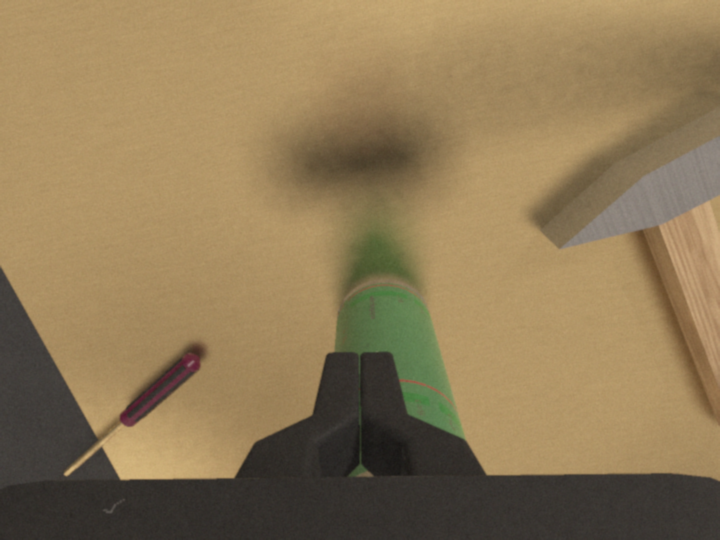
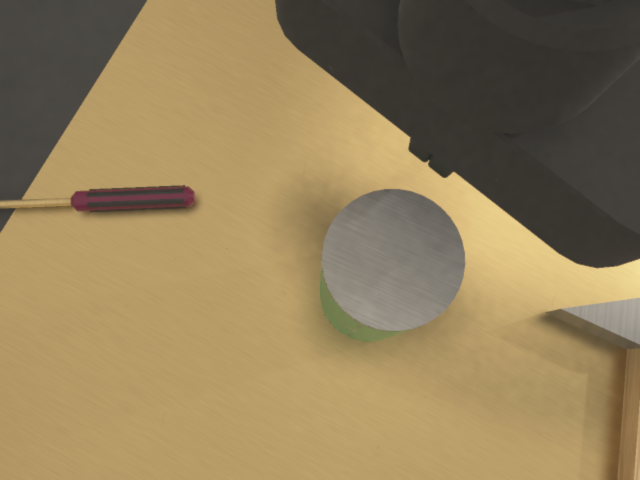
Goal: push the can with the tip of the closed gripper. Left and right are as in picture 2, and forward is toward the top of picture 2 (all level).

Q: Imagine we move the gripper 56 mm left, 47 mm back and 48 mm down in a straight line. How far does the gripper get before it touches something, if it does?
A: About 18 mm
